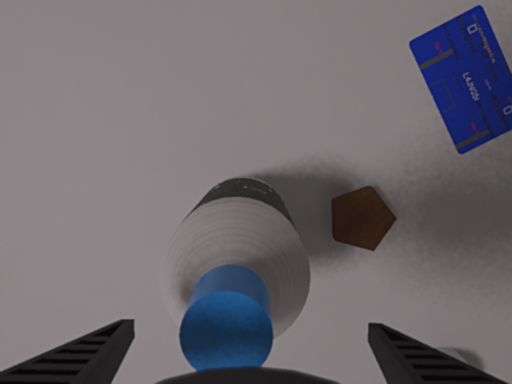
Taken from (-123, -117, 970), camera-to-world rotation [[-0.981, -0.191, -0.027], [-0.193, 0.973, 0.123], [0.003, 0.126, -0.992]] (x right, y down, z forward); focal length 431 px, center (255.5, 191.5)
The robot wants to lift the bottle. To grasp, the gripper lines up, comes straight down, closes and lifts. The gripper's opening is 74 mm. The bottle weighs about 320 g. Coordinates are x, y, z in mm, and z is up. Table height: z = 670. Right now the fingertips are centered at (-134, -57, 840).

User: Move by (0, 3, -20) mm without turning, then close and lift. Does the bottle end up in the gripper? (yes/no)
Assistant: yes
